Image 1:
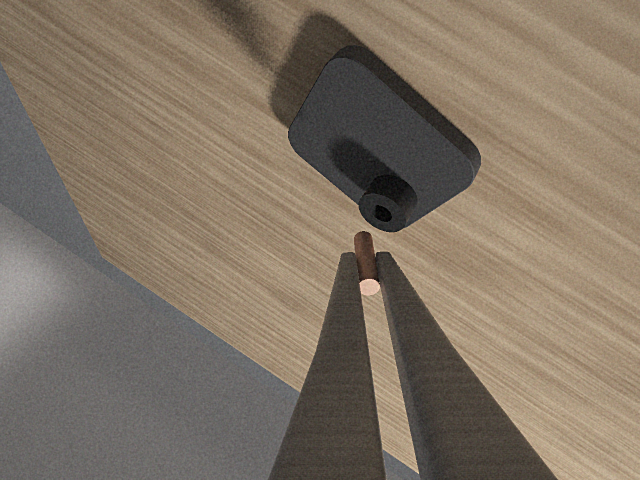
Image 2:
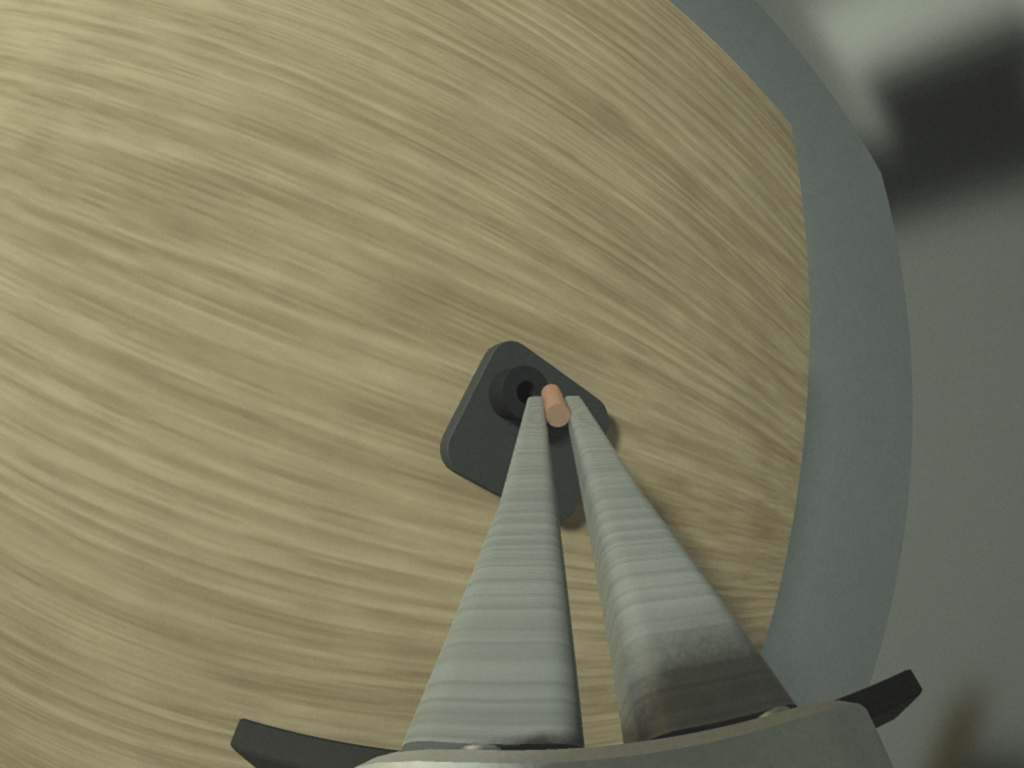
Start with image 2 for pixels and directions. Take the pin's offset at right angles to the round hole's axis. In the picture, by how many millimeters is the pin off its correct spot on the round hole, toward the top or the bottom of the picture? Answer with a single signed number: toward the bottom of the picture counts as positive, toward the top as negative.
+2.2 mm
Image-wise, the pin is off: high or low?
Low
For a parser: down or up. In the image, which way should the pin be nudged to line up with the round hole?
up
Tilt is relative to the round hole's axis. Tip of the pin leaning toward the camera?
No
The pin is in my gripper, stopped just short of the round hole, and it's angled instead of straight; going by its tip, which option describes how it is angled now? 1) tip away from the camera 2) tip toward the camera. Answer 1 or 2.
1
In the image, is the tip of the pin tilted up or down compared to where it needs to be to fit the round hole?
up
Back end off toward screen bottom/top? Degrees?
Toward screen bottom, 13°
